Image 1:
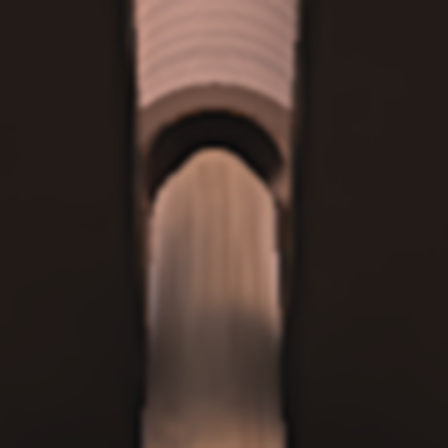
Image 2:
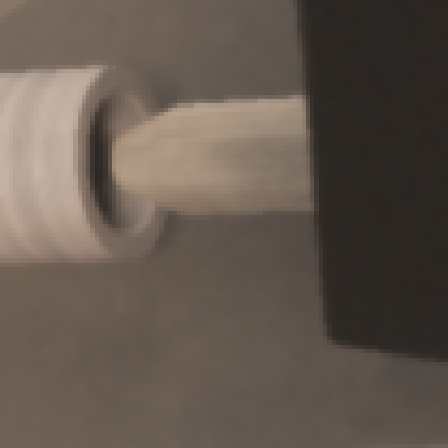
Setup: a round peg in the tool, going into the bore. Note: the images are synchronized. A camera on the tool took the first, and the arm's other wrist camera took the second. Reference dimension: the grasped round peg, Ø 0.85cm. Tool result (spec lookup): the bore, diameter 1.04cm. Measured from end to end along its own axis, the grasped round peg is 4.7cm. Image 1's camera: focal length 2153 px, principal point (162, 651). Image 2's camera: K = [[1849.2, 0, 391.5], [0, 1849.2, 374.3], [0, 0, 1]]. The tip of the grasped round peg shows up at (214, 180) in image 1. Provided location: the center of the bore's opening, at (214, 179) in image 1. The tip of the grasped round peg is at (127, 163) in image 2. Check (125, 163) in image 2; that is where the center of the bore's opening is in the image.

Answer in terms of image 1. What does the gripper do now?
It's lined up and straight, so guide it straight in.
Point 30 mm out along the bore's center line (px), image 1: (212, 427)
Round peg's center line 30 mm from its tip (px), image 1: (213, 427)
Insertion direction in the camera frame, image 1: [0.02, -0.67, 0.74]
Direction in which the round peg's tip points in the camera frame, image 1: [0.02, -0.67, 0.74]
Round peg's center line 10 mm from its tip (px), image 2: (242, 157)
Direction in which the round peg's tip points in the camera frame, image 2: [-0.93, 0.01, 0.36]
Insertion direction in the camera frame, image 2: [-0.93, 0.00, 0.36]
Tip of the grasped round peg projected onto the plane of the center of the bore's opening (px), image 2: (125, 163)
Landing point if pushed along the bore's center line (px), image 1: (214, 179)
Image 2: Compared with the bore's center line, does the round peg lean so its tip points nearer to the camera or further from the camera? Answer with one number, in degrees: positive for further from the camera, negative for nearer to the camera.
0.1
